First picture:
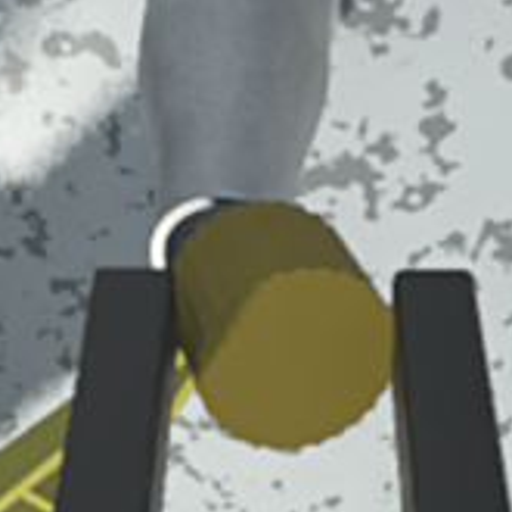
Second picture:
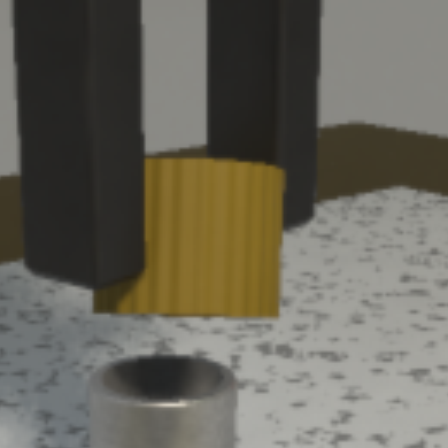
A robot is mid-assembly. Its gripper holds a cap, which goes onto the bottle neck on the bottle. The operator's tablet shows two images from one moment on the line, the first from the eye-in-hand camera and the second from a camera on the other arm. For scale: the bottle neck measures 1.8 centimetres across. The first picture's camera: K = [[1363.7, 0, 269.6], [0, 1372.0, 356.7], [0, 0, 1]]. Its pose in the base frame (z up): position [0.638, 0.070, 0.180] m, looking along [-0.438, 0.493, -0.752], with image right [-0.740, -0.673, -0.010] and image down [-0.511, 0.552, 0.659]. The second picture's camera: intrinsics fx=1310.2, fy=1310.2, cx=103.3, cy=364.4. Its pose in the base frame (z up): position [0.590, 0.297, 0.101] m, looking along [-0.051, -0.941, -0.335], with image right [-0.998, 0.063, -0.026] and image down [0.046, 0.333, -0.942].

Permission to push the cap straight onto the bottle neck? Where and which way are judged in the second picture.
No. Tilt the cap's back end 2° left and 18° to the near side, pivoting on its leading end. Move the cap 0.29 cm left and 0.36 cm to the near side. Then guide it straight on.
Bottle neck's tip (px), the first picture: (222, 255)
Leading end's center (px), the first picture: (259, 288)
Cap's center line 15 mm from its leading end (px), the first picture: (292, 350)
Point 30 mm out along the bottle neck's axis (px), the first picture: (212, 428)
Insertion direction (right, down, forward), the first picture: [0.01, -0.66, 0.75]
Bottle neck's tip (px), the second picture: (162, 377)
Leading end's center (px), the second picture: (185, 315)
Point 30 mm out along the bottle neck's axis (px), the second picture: (159, 128)
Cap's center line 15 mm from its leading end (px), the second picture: (188, 192)
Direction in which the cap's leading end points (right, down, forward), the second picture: [-0.03, 1.00, 0.03]
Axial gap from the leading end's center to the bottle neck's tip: 0.66 cm
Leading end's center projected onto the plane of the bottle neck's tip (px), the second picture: (185, 366)
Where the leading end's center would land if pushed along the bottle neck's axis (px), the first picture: (260, 254)
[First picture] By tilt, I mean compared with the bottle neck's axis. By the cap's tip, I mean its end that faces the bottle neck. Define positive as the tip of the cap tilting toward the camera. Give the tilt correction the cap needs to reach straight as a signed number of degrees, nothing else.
11
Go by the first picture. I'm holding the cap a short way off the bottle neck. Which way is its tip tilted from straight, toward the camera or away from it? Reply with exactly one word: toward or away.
away
